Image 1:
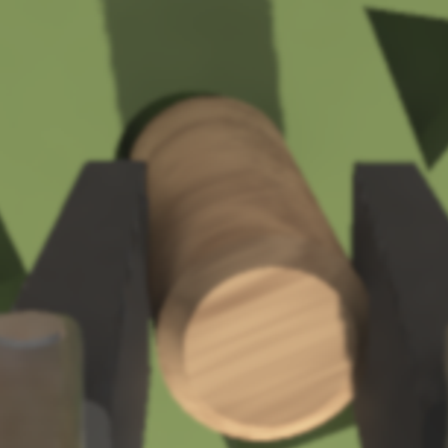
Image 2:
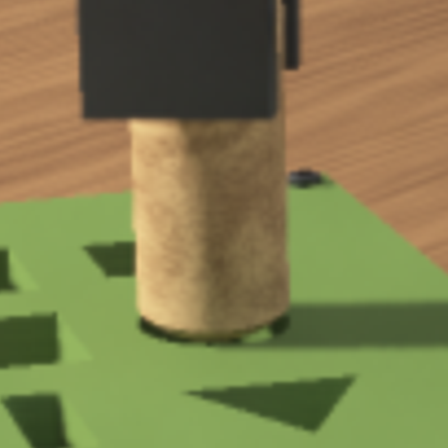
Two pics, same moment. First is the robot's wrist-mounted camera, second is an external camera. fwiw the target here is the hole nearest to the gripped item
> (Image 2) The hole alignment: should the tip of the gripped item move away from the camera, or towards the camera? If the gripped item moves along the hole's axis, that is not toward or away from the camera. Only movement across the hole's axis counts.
away
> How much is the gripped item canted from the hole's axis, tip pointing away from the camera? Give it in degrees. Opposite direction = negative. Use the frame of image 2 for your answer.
6
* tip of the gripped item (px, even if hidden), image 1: (208, 170)
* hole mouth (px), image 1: (194, 170)
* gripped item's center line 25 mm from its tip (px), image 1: (234, 243)
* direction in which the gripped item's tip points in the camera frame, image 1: [-0.10, -0.36, 0.93]
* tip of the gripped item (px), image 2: (214, 317)
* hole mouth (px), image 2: (213, 322)
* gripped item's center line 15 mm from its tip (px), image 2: (210, 201)
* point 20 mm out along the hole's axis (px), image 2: (211, 162)
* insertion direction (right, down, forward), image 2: [0.08, 0.96, 0.28]
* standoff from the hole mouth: 1.2 mm
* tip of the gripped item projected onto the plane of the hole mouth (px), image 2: (214, 326)
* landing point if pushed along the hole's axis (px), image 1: (208, 167)
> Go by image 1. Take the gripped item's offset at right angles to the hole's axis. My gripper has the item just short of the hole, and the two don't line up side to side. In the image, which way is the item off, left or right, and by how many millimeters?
Right, 1.6 mm
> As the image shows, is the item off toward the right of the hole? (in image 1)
Yes
